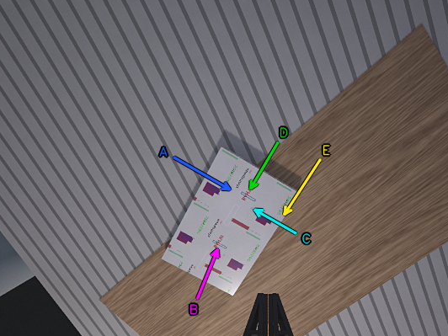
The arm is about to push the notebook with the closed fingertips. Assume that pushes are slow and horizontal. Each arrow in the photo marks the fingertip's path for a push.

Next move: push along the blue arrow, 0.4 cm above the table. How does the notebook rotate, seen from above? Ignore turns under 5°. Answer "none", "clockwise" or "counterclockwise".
clockwise
